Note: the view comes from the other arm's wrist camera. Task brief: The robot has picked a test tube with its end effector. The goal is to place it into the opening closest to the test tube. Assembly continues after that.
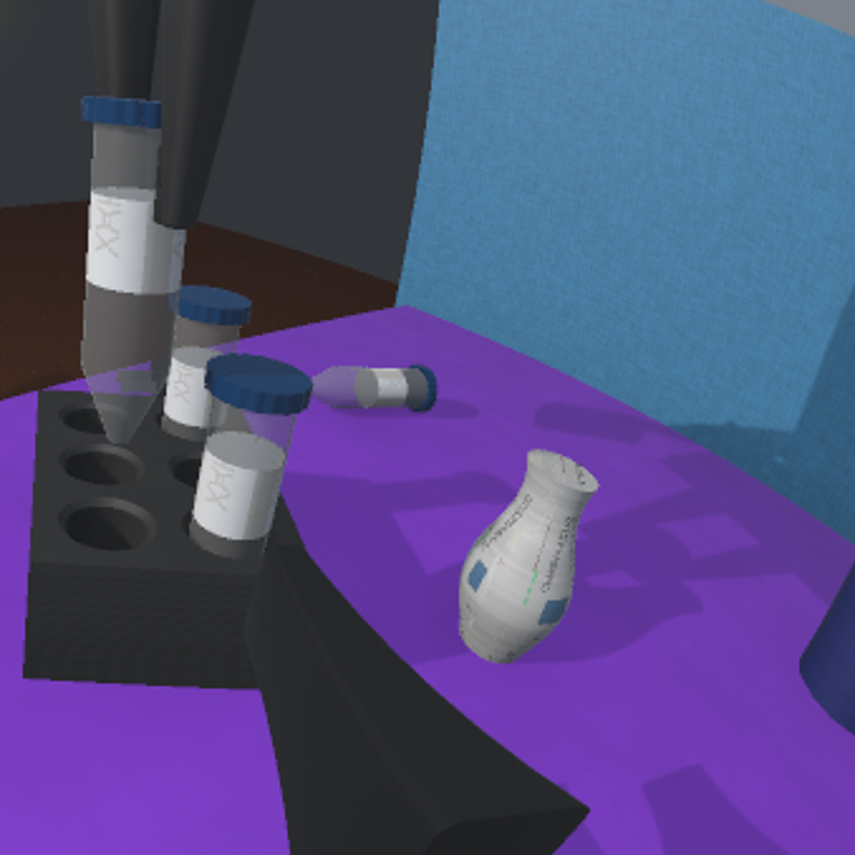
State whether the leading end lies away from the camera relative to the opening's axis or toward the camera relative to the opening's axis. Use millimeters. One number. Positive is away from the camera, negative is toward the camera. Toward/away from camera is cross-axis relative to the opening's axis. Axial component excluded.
0
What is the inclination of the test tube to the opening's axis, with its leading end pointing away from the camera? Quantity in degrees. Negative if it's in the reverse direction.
0
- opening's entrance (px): [107, 522]
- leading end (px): [118, 439]
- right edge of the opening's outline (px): [149, 527]
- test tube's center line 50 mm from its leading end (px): [135, 252]
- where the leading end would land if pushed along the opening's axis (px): [109, 522]
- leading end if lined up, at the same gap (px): [116, 438]
